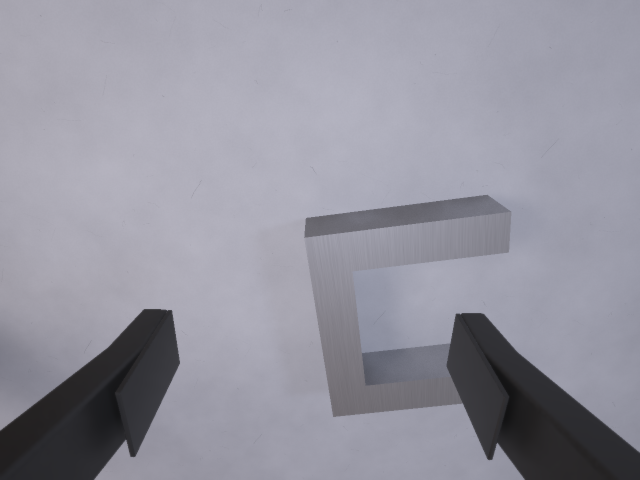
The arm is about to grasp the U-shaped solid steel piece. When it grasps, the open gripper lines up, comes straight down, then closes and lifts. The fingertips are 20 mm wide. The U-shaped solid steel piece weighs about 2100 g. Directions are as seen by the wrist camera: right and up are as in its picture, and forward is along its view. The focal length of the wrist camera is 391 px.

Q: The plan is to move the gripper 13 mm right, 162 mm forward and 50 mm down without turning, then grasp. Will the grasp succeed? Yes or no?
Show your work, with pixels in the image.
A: Open fingertips: [276, 351] and [394, 352]
Their height above the table: 11 mm
Way in: a finger hits the U-shaped solid steel piece at [399, 381].
Answer: No

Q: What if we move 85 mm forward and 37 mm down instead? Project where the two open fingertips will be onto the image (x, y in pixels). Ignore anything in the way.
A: [235, 368] and [397, 369]

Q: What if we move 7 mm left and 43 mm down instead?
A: [153, 475] and [427, 477]
